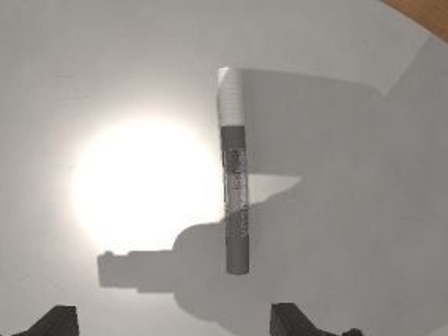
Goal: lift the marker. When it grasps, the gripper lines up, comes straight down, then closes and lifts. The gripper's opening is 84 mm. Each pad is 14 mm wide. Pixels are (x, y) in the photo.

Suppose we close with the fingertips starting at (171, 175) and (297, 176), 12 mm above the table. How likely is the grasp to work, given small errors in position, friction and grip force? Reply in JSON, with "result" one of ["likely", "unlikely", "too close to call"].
{"result": "too close to call"}
